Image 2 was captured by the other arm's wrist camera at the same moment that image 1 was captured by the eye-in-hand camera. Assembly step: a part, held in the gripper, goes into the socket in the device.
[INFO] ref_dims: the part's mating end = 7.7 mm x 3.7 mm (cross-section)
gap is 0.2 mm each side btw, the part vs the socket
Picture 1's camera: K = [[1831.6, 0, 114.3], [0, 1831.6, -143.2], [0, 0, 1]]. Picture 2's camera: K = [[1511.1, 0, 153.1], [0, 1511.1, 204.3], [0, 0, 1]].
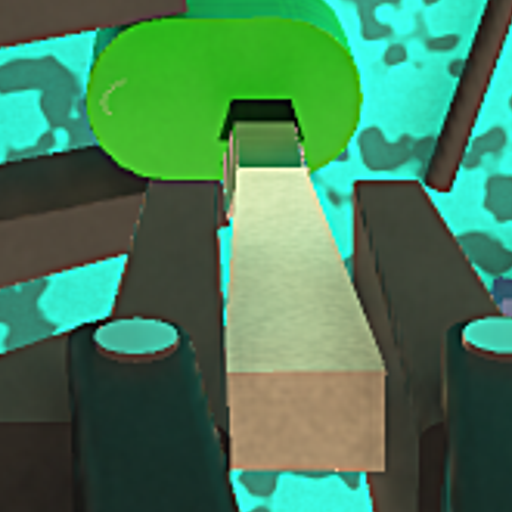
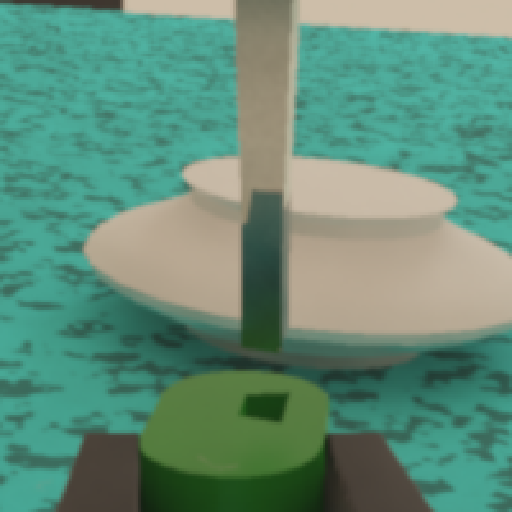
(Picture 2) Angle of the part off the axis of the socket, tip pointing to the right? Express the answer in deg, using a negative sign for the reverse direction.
0
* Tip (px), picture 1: [264, 141]
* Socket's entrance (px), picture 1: [261, 120]
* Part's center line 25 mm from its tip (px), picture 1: [278, 241]
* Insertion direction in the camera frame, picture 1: [0.04, -0.16, 0.99]
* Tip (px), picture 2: [264, 340]
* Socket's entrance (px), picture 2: [263, 406]
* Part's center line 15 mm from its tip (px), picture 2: [266, 179]
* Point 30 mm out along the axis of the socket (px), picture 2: [267, 83]
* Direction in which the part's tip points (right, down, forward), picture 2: [0.01, 0.97, 0.22]
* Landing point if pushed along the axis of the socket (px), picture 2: [263, 406]
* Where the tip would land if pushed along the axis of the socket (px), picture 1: [261, 120]

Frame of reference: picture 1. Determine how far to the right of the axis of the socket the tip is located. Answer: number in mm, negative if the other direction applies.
0.0

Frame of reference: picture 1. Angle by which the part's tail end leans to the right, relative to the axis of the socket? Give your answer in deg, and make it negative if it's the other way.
0
